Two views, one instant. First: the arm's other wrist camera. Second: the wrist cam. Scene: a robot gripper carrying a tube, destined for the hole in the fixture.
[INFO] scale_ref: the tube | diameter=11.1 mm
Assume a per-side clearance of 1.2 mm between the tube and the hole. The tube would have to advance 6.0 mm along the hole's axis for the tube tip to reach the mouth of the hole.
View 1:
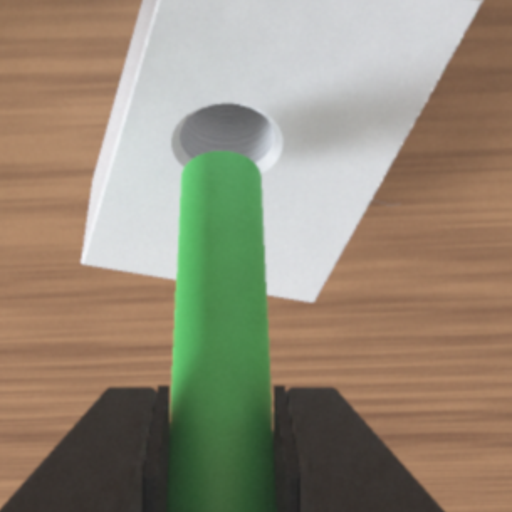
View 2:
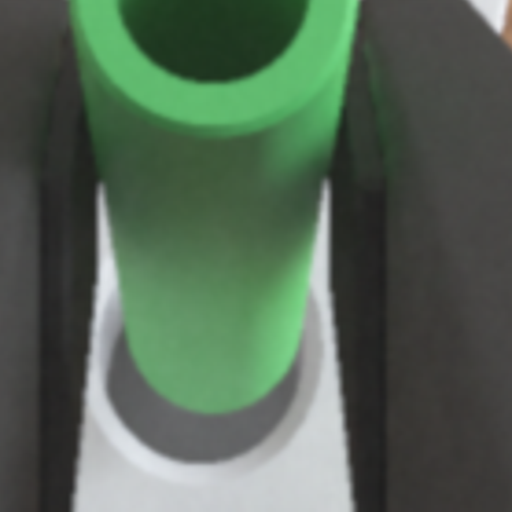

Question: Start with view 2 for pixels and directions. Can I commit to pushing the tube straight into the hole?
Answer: Yes. It's lined up and straight, so guide it straight in.

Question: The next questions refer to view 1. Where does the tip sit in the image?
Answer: (221, 179)

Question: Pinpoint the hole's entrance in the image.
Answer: (227, 143)

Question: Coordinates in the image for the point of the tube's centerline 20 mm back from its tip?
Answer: (221, 304)

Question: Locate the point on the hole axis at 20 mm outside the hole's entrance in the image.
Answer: (227, 259)

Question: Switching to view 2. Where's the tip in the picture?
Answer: (213, 311)

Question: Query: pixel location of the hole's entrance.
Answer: (200, 341)

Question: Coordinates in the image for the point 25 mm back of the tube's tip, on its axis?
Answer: (213, 217)

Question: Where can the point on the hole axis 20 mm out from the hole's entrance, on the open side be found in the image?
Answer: (199, 276)

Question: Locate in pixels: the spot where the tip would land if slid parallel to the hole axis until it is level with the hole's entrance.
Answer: (213, 330)

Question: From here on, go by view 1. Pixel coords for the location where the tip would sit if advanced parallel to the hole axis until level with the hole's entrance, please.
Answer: (221, 147)

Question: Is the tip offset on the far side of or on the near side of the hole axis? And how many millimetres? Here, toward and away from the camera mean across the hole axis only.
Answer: 0.7 mm to the far side

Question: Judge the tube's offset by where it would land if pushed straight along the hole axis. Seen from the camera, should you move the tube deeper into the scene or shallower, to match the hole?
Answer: Shallower

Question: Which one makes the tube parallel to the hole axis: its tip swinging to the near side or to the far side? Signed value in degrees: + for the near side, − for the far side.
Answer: 0
